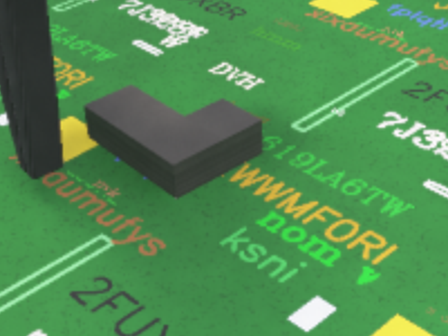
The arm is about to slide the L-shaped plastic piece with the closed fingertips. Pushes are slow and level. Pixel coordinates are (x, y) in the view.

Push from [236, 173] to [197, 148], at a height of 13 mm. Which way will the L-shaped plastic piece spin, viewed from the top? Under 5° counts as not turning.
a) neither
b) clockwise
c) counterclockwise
a
